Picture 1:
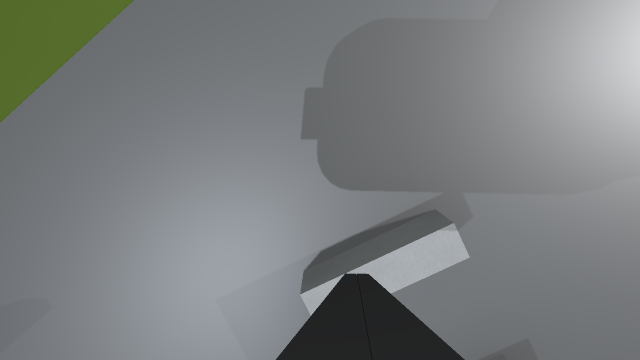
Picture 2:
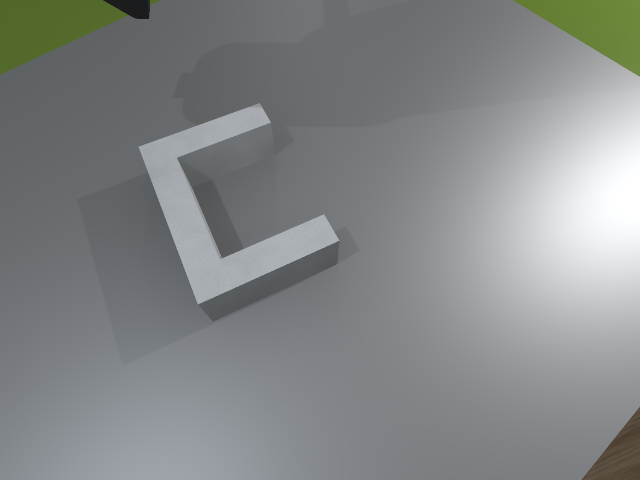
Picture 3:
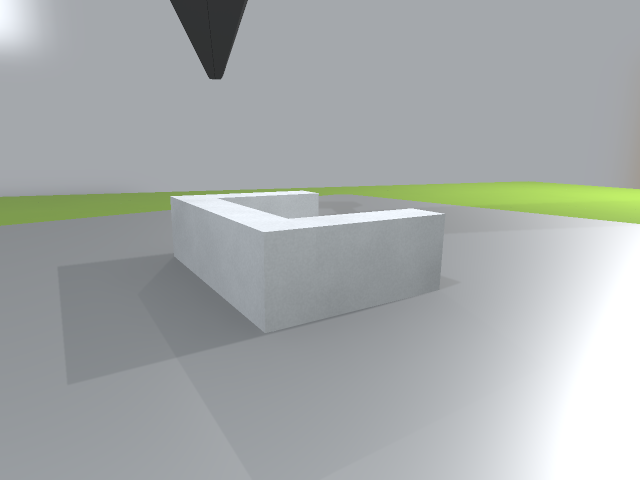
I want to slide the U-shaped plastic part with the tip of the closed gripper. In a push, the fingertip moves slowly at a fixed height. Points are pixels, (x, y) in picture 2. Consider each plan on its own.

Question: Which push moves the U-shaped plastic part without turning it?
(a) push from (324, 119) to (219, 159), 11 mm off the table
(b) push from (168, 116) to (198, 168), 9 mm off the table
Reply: (b)

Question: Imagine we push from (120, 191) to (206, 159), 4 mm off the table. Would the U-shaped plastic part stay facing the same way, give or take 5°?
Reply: No.

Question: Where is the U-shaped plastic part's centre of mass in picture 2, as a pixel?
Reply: (222, 211)

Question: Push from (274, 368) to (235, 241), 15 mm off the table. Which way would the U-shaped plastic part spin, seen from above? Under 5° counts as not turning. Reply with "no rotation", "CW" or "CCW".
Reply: no rotation

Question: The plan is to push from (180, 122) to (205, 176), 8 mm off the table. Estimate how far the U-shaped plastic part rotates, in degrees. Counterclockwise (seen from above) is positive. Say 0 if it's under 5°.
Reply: 0
